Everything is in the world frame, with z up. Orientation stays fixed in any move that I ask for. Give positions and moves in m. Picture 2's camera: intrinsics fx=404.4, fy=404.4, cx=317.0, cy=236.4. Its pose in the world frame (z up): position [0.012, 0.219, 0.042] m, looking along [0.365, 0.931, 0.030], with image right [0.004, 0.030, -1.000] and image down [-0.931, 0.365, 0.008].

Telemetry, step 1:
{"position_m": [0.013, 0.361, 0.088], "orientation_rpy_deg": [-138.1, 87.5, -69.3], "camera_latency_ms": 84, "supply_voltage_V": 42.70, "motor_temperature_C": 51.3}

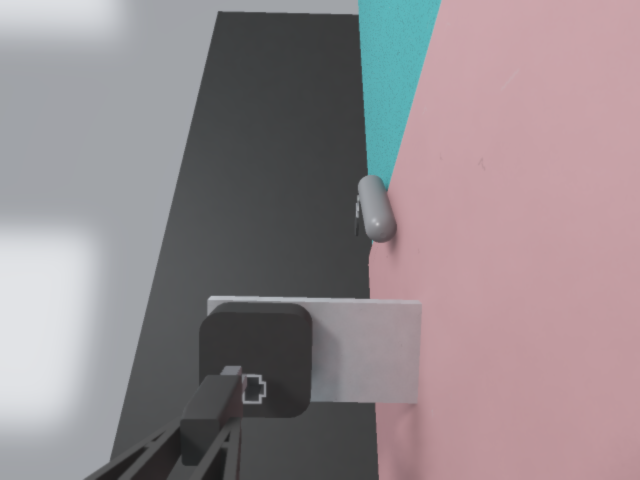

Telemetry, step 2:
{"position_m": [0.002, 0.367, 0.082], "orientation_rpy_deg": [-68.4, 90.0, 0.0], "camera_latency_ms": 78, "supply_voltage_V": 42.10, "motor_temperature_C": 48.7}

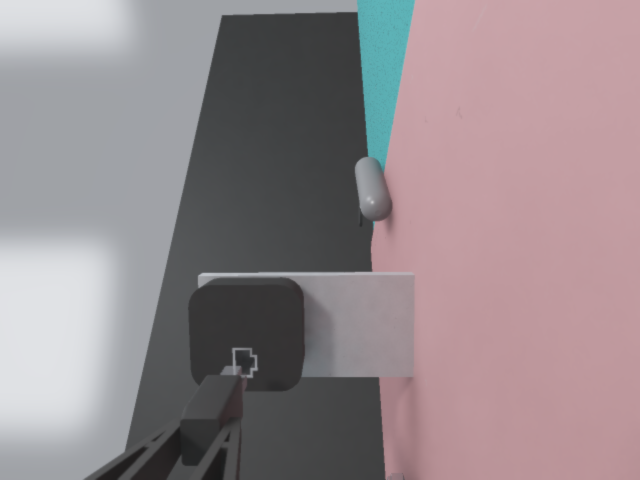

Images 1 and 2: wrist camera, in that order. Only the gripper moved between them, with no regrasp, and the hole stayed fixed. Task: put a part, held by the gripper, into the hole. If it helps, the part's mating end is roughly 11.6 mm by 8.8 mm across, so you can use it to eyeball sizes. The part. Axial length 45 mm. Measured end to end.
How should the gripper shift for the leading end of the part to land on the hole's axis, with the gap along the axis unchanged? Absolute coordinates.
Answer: [0.002, 0.367, 0.082]

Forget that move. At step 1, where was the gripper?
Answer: [0.013, 0.361, 0.088]

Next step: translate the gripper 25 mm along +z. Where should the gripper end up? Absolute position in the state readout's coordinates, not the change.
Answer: [0.002, 0.367, 0.107]
